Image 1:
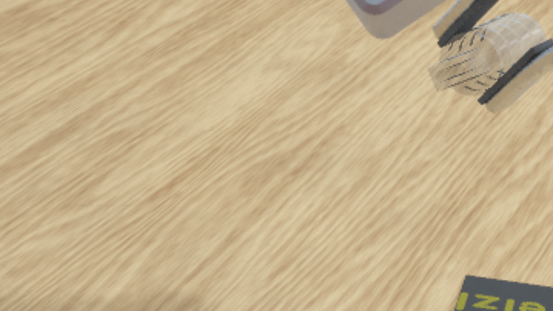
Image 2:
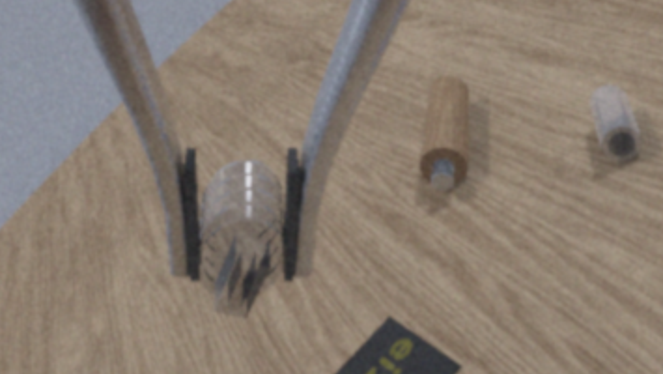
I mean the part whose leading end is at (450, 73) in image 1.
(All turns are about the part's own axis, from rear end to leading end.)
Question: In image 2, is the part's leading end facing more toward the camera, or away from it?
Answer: toward
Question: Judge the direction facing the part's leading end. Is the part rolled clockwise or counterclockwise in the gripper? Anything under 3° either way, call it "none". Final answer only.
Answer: clockwise
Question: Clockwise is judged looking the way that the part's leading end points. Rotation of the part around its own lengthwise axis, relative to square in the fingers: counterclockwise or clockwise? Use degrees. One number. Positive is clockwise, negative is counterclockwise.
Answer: -18
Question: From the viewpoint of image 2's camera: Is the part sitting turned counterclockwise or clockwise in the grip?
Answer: clockwise
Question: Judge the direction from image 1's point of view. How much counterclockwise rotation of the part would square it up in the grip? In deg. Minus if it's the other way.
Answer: 18
